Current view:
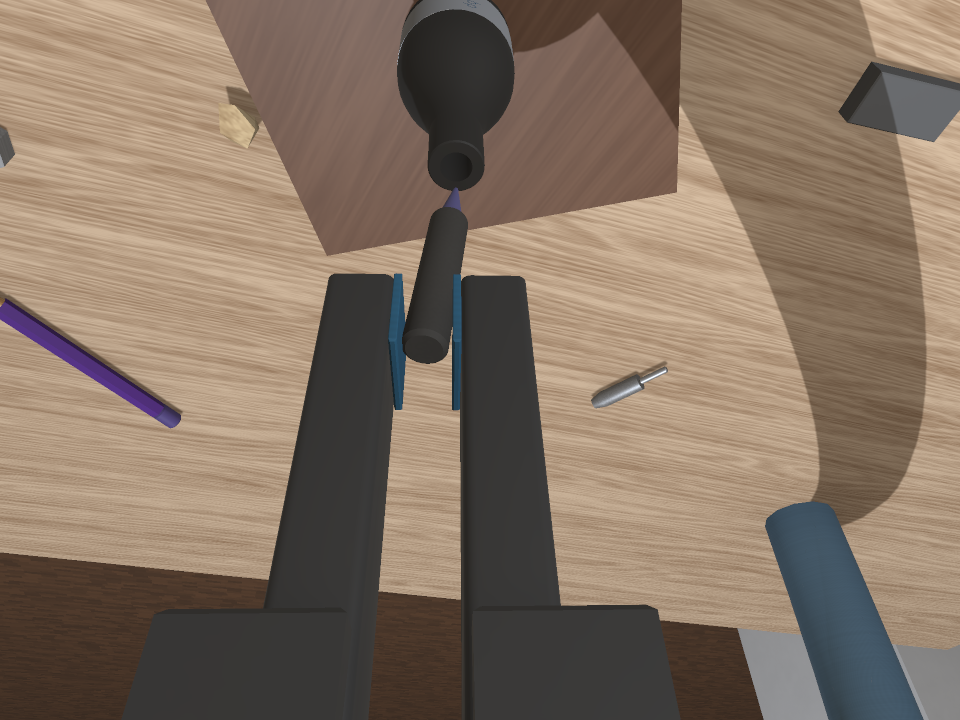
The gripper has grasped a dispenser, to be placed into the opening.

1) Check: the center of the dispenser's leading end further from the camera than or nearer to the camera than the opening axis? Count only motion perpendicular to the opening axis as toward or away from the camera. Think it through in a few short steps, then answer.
Tip at (455, 189), opening at (456, 167)
Gap along the axis ≈ 1.1 mm
Pushed straight in, it lands at (455, 187)
Its miss has a component of 20.5 px further from the camera
Scale that way ≈ 3.2 px/mm
Offset = 20.5 / 3.2 = 6.4 mm
=> Further
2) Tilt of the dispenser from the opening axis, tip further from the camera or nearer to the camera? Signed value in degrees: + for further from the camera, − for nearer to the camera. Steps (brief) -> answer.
Tip at (455, 189)
50 mm back along its center line: (433, 302)
If it were straight, that would be at (455, 313)
The difference has a component of 9.7 px nearer to the camera
At about 3.27 px/mm, that's 9.7 / 3.27 = 3.0 mm
Its rear end leans asin(3.0 / 50) = 3° that way, so its tip points further from the camera
=> 3
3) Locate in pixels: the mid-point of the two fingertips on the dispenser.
(428, 310)
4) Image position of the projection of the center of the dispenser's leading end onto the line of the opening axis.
(456, 169)
